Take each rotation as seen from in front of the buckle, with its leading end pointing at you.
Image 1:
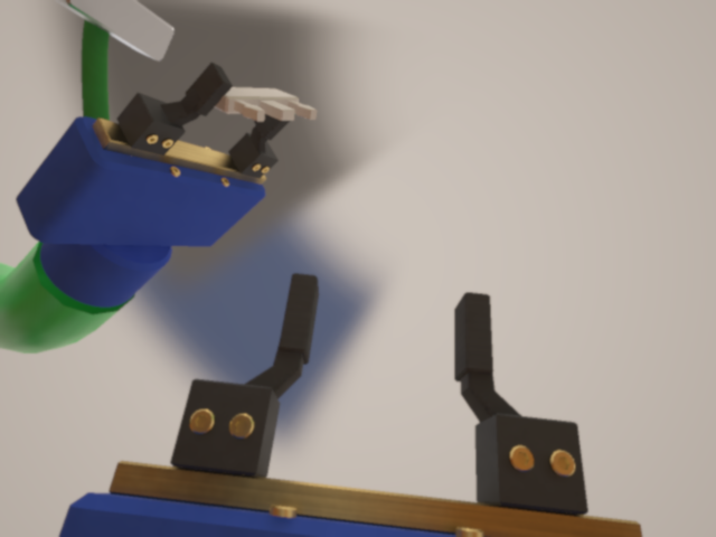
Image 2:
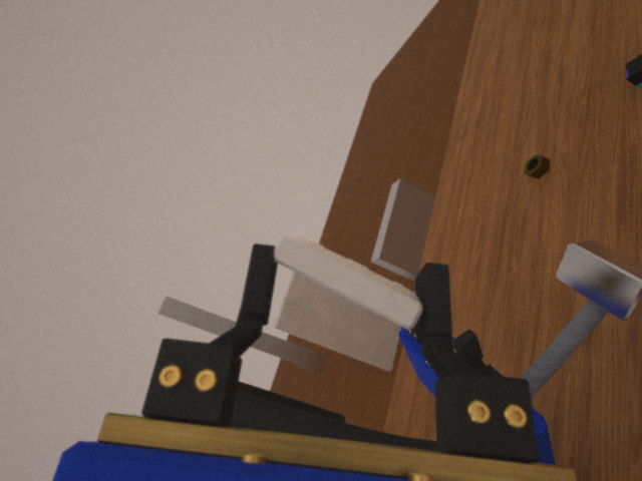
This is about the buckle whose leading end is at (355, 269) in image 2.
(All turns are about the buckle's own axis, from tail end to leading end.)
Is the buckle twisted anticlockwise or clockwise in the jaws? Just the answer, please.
anticlockwise
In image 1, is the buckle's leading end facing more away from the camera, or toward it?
toward
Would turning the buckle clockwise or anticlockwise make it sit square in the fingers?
clockwise
